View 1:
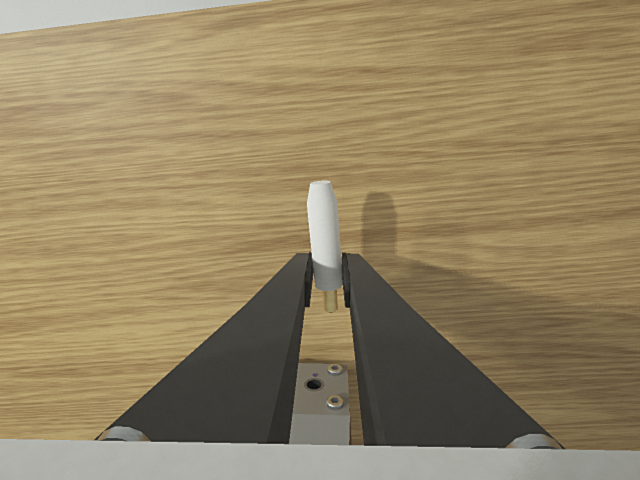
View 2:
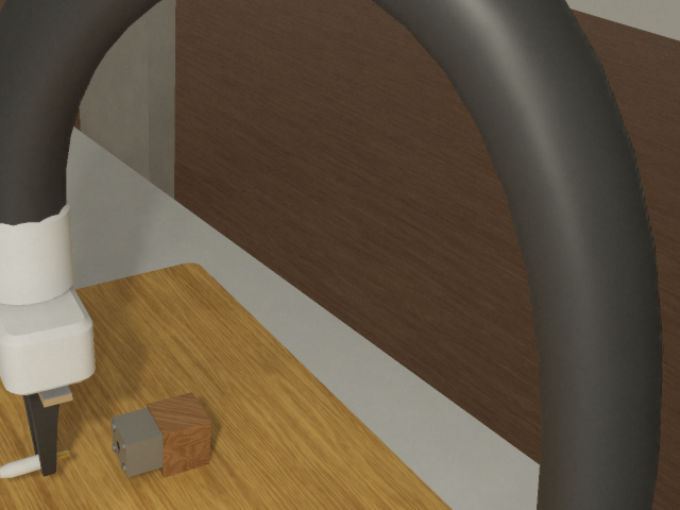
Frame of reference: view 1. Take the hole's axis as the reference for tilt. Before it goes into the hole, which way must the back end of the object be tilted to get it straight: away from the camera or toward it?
The back end must be tilted 3° away from the camera.

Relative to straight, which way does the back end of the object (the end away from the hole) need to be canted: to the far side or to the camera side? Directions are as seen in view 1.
Far side

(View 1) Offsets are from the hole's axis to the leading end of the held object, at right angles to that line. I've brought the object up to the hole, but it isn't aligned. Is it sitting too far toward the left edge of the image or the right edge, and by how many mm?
The right edge, 6.7 mm

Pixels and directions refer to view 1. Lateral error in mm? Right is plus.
6.7 mm

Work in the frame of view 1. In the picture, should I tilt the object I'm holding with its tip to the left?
Yes
